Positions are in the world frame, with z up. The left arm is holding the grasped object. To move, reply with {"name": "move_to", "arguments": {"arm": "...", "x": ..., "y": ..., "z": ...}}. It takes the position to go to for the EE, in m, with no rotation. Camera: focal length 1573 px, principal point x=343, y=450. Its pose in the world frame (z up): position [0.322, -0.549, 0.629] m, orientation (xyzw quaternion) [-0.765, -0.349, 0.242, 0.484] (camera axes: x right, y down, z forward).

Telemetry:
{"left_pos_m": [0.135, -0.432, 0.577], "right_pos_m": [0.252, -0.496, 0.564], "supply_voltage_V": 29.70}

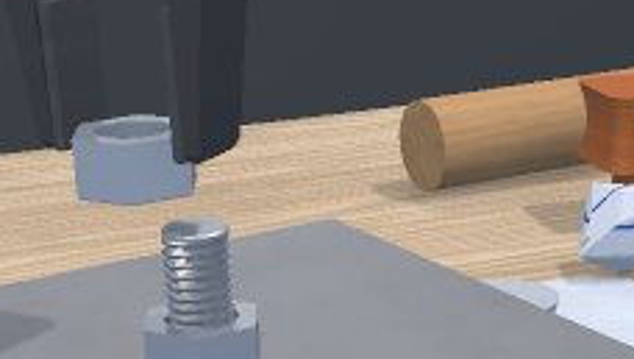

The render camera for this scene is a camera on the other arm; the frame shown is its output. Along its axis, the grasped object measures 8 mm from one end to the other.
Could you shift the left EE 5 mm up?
{"name": "move_to", "arguments": {"arm": "left", "x": 0.135, "y": -0.432, "z": 0.582}}
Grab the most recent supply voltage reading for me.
29.70 V
